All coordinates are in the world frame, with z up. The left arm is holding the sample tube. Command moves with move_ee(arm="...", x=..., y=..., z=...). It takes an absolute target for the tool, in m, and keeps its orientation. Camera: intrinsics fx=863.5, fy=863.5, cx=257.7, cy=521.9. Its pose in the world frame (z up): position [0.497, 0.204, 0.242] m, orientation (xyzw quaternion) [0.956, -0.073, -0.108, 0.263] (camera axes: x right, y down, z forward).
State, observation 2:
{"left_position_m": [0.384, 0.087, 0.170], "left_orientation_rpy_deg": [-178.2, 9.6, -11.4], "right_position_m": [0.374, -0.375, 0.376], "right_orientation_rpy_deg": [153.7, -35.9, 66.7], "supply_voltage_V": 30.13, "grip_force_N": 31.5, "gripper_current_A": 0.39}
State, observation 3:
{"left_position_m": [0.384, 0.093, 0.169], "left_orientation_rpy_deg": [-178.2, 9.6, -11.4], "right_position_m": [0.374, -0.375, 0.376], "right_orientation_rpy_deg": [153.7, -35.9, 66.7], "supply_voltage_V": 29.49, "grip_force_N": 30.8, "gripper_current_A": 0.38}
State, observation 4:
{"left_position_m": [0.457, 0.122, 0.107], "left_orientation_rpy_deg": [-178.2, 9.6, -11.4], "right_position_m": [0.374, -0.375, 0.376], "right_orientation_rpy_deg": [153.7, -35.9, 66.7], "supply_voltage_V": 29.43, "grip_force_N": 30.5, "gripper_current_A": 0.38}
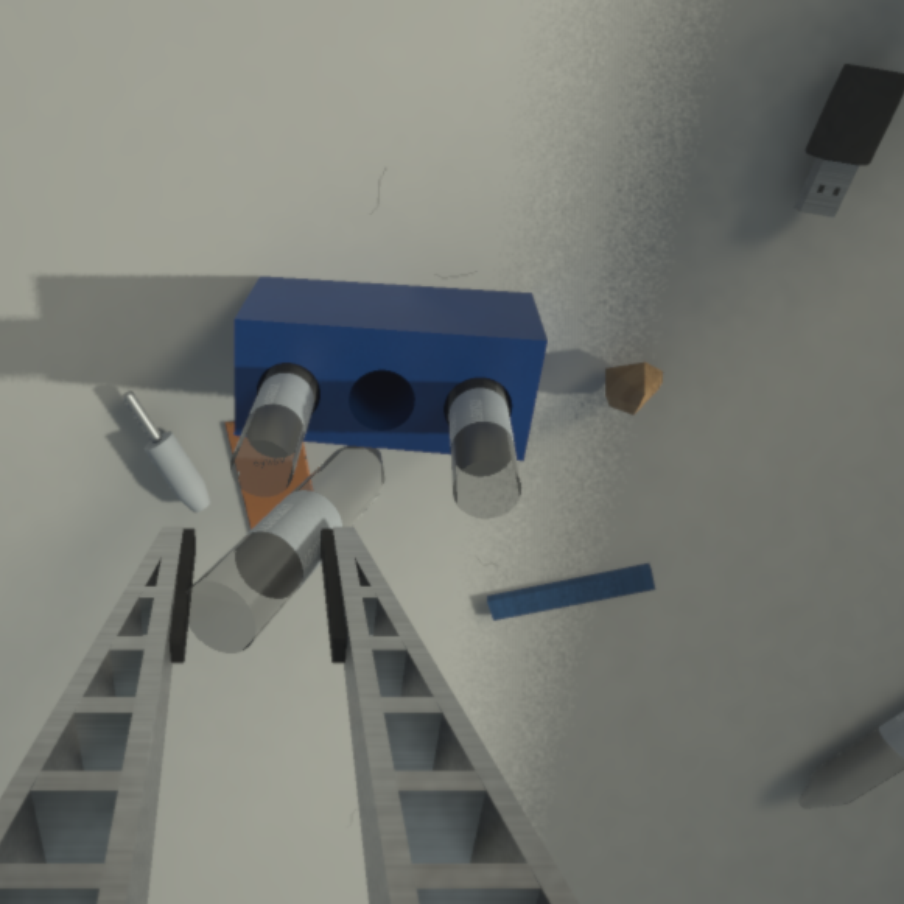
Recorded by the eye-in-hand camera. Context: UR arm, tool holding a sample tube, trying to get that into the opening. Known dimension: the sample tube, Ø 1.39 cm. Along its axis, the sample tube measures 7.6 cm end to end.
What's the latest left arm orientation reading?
[-178.2, 9.6, -11.4]

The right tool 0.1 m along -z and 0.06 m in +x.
move_ee(arm="right", x=0.434, y=-0.375, z=0.276)
